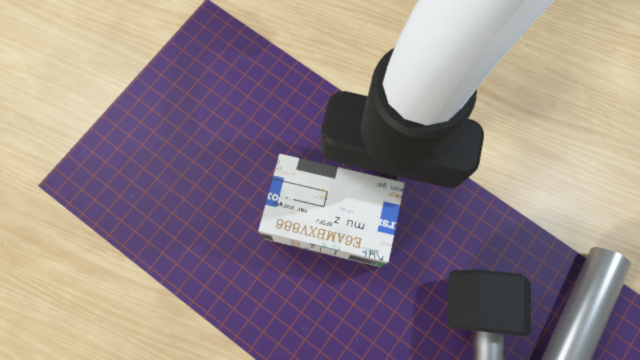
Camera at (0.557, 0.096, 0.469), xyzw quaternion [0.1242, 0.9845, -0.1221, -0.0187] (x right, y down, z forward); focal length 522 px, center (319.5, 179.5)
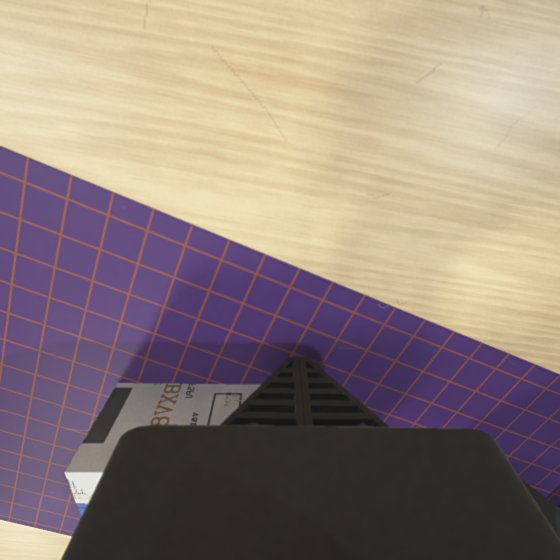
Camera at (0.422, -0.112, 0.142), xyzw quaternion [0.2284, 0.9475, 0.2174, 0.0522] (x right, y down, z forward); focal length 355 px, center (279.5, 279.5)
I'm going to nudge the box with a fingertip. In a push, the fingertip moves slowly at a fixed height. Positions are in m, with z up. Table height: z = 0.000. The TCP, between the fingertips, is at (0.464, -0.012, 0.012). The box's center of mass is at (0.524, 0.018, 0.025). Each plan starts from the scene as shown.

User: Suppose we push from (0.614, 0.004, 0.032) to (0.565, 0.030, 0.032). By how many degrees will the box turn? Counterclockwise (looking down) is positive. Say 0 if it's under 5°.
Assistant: 14

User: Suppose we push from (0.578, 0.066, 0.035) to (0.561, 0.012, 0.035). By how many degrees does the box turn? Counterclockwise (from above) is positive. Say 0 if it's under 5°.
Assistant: -21

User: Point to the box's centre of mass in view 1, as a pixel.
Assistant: (331, 212)

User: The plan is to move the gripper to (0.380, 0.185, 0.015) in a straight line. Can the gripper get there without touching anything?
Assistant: No.

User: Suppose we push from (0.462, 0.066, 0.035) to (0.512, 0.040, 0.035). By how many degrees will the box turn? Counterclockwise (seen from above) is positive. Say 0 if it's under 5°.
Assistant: -6

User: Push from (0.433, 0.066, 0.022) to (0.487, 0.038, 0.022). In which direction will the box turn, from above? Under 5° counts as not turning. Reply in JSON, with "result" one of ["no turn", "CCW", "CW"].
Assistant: {"result": "no turn"}
